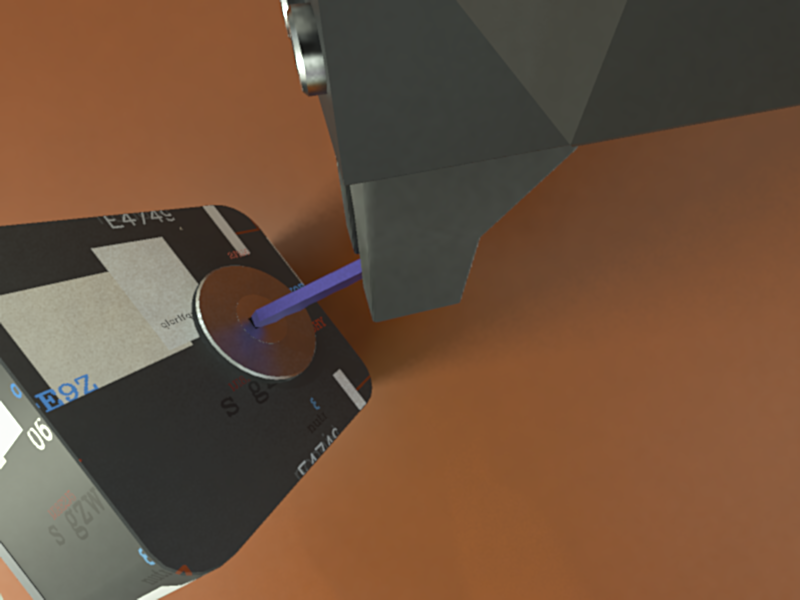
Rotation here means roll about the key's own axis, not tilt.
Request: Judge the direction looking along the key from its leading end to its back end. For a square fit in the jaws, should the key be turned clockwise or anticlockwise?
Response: anticlockwise

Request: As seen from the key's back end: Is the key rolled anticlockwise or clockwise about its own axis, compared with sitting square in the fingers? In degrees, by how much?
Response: anticlockwise, 24.4°

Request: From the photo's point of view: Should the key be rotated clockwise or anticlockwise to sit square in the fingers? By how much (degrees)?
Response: clockwise, 24.4°

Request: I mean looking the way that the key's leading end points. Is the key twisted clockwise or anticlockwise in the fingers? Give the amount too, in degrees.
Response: anticlockwise, 24.4°
